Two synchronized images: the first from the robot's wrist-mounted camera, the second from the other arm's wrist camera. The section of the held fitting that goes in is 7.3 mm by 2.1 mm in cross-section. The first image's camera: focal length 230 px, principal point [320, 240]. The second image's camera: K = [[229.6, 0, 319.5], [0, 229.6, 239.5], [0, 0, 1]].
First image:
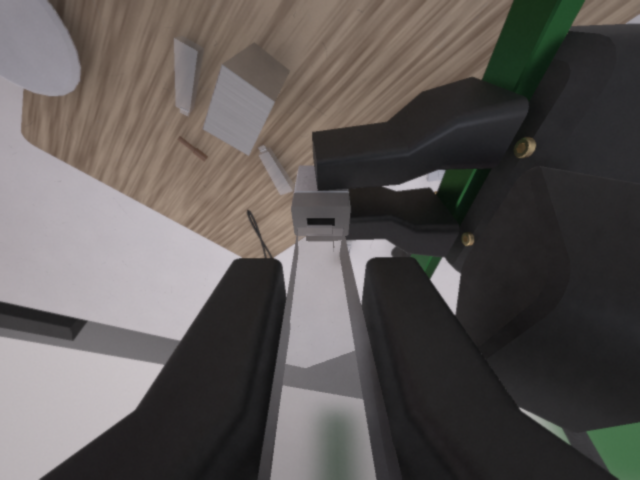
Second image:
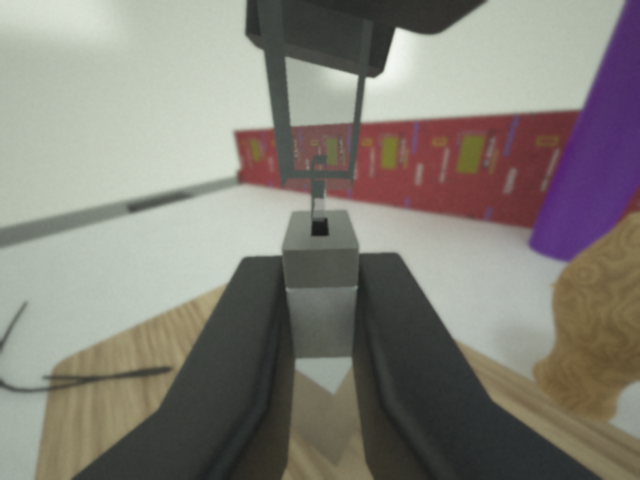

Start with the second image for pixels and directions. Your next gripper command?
Swing the held fitting's tail end 2.8 deg away from the camera, pivoting on its tip. Turn it 4.0 deg counterclockwise, as seen from its tail end. Then push it straight in.
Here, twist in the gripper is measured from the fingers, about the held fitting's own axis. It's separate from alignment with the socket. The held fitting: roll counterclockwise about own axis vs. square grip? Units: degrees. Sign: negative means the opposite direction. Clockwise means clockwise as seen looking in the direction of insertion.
-3.7
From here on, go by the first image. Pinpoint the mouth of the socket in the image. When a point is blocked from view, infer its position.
[320, 222]
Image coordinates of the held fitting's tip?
[319, 227]
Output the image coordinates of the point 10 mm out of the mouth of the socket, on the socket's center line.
[319, 247]
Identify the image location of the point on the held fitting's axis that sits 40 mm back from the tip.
[324, 389]
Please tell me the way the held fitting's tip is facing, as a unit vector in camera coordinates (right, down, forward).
[-0.02, -0.69, 0.72]
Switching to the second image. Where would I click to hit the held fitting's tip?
[319, 212]
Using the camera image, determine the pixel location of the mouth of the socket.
[319, 226]
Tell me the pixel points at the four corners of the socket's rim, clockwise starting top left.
[311, 217], [327, 217], [329, 236], [310, 236]
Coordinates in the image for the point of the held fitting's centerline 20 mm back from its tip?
[319, 67]
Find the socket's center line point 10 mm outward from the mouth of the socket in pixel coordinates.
[318, 166]
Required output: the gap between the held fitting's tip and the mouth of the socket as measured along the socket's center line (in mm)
2.3 mm
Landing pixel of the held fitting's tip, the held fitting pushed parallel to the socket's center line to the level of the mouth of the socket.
[319, 225]
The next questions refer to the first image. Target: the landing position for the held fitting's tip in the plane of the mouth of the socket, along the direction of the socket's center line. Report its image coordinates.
[319, 222]
